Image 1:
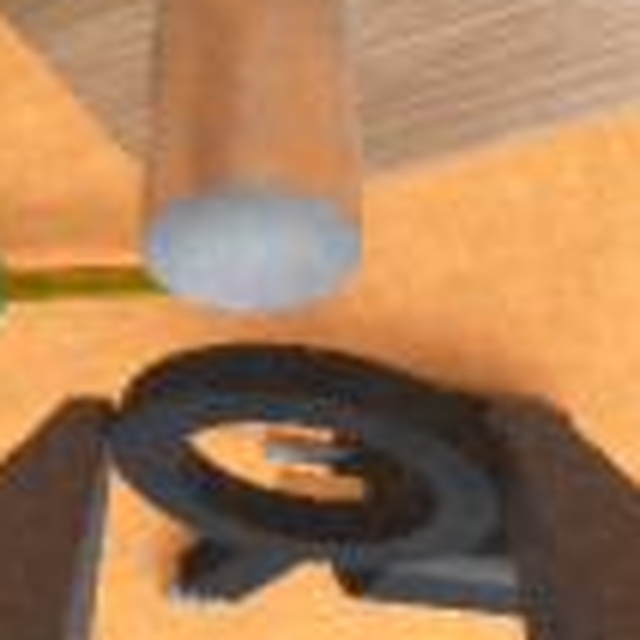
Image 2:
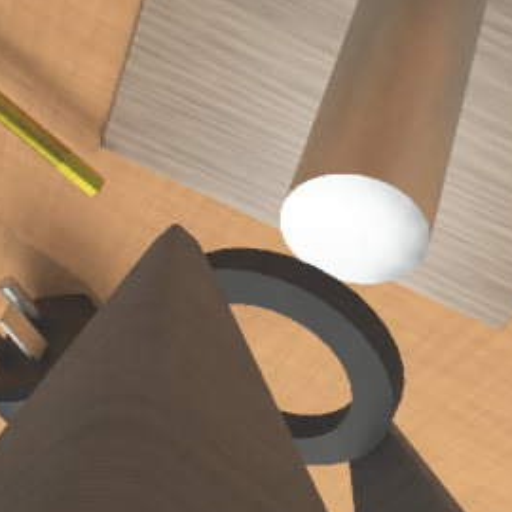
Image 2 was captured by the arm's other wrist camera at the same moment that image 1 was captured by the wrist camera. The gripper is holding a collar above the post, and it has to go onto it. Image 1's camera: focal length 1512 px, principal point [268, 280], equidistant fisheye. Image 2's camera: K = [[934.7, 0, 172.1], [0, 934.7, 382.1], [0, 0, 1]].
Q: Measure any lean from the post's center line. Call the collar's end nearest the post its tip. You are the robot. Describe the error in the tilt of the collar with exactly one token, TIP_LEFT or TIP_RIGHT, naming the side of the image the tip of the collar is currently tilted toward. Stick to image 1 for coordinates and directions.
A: TIP_RIGHT
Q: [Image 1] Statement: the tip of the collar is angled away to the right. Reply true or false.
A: true
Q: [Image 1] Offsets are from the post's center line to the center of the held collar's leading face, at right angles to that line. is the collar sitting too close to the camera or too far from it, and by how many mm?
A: too far from the camera, 14.4 mm
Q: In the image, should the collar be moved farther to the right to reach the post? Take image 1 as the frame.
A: No
